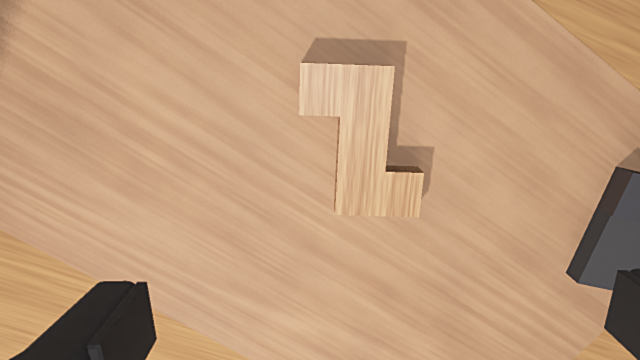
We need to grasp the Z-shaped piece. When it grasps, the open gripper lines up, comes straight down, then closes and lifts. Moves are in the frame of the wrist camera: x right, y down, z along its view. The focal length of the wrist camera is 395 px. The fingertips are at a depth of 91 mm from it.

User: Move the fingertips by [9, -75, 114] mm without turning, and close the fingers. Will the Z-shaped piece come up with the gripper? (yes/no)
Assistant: yes
